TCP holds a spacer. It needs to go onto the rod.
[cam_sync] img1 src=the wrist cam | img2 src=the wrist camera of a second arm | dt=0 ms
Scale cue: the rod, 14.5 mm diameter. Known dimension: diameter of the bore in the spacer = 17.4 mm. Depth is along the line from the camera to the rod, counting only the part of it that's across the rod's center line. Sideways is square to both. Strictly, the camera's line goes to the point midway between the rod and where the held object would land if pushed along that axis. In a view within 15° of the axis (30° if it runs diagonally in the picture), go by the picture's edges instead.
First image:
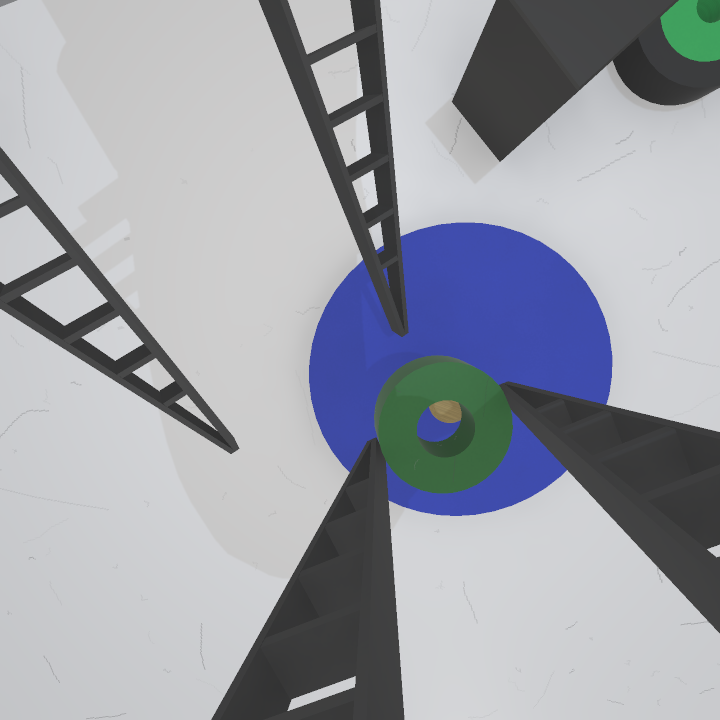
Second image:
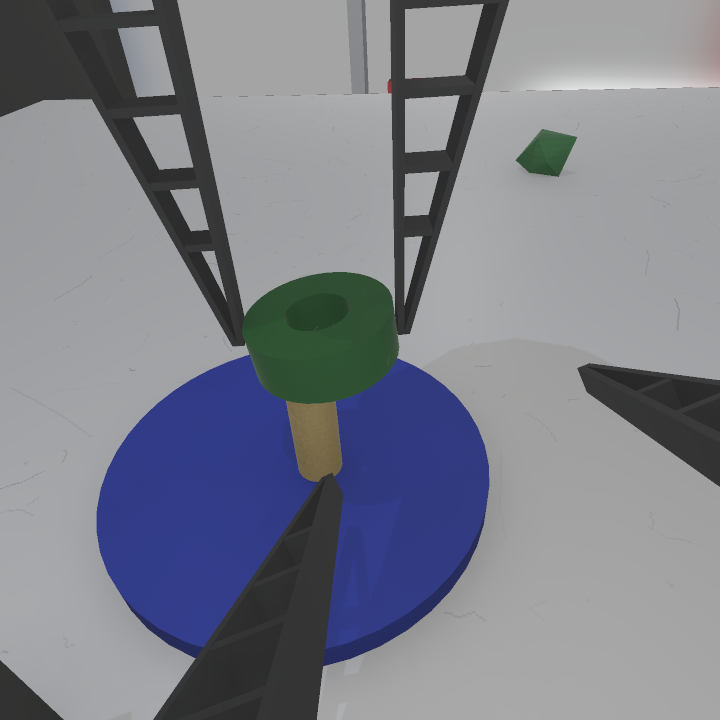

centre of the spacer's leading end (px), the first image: (435, 416)
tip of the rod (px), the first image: (451, 403)
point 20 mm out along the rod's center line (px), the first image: (462, 423)
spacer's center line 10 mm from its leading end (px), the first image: (442, 424)
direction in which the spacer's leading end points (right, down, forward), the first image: [-0.06, -0.15, 0.99]
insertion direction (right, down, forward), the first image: [0.04, -0.19, 0.98]
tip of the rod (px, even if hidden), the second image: (306, 369)
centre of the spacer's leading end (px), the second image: (327, 354)
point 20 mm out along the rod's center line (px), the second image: (297, 309)
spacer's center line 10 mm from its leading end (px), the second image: (320, 325)
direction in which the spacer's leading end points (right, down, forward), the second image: [0.16, 0.77, 0.62]
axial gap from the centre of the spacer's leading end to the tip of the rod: 4.6 mm
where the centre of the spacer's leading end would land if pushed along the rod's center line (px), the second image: (328, 367)
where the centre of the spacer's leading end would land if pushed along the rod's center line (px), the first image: (433, 411)
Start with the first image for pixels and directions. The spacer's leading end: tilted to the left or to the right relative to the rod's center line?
left
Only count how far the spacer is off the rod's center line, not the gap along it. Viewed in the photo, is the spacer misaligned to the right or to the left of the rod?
Left
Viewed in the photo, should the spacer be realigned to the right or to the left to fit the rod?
Right
